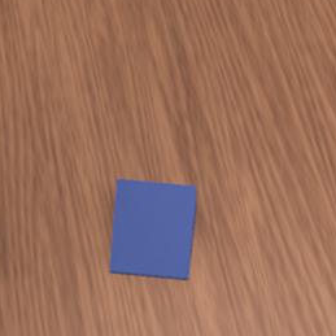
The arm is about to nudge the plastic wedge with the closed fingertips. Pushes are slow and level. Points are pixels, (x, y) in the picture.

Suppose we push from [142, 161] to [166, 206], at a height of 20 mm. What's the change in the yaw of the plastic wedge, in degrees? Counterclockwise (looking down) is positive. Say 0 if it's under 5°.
-26
